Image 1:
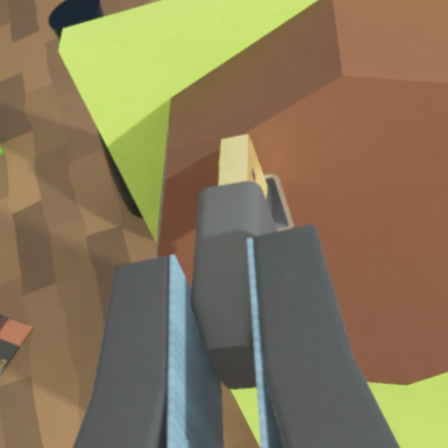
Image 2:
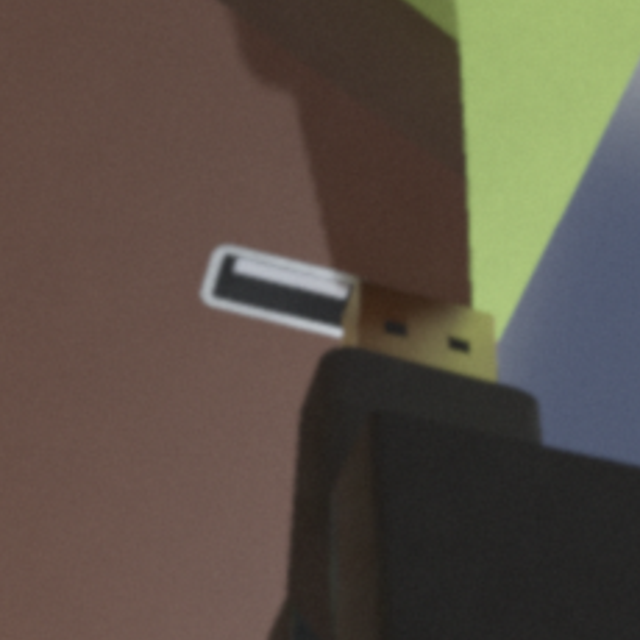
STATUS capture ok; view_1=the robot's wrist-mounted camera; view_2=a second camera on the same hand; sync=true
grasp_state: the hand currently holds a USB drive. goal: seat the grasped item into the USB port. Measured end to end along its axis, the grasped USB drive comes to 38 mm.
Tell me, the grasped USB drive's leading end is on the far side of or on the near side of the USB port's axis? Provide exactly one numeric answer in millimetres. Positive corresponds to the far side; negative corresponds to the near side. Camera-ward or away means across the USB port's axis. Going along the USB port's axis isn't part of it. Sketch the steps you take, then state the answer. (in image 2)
Image 2: tip at [418, 316], USB port at [288, 292]
Image 1: tip at [244, 162], USB port at [267, 205]
Let g be the gap along the axis, d the offset away from image 2's camera, and s the offset to the right in image 2
s ≈ 10.8 mm
In image 2 it looks 1.3 mm out along the axis: 0.62 g + 0.78 d - 0.05 s = 1.3
In image 1 it looks -6.9 mm out along the axis: 0.73 g - 0.32 d - 0.61 s = -6.9
Solving: g = 0.4 mm, d = 2.0 mm
Final answer: 2.0
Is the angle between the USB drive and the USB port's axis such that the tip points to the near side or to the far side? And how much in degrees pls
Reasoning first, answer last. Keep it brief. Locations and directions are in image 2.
Tip at [418, 316]
10 mm back along its center line: [418, 391]
If it were straight, that would be at [419, 396]
The difference has a component of 4.7 px to the near side
At about 9.42 px/mm, that's 4.7 / 9.42 = 0.5 mm
Its back end leans asin(0.5 / 10) = 3° that way, so its tip points to the far side
Final answer: 3° to the far side
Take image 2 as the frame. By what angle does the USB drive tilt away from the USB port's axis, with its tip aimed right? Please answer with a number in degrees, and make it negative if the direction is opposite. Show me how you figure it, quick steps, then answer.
Tip at [418, 316]
10 mm back along its center line: [418, 391]
If it were straight, that would be at [419, 396]
The difference has a component of 1.5 px left
At about 12.68 px/mm, that's 1.5 / 12.68 = 0.1 mm
Its back end leans asin(0.1 / 10) = 1° that way, so its tip points right
Final answer: 1
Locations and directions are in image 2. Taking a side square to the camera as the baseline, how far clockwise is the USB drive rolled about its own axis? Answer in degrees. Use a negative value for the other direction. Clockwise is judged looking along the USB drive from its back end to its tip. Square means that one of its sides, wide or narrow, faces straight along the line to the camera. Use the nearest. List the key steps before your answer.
Across its tip, its midline runs from [349, 298] to [486, 333]
Square to the camera, that would run from [346, 317] to [490, 314]
So it's rolled about 19° clockwise
Final answer: 19
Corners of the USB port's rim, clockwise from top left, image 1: [243, 182], [273, 176], [289, 226], [261, 231]
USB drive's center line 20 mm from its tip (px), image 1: [240, 262]
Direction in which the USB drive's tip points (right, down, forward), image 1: [0.12, -0.81, 0.57]
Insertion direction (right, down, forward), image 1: [0.08, -0.79, 0.60]
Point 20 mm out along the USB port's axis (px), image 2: [277, 460]
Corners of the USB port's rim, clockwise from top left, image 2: [223, 251], [368, 287], [350, 331], [209, 297]
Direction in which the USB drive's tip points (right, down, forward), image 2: [0.08, -0.70, 0.71]
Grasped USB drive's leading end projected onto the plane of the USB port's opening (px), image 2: [418, 313]
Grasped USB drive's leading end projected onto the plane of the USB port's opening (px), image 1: [244, 160]
